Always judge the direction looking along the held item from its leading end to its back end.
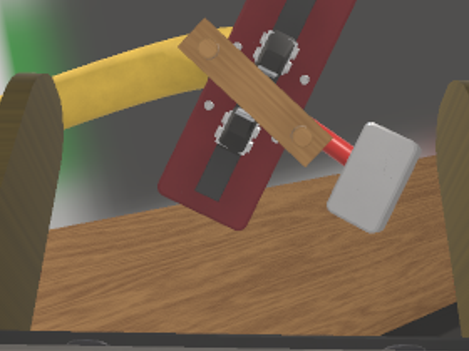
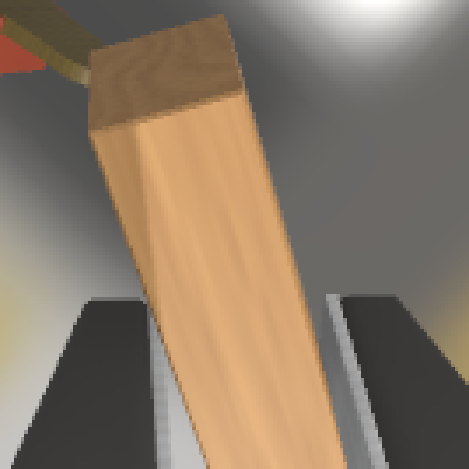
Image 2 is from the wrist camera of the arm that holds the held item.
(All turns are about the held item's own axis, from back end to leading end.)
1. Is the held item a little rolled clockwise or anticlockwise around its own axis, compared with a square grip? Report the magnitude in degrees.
Clockwise, 17.5°
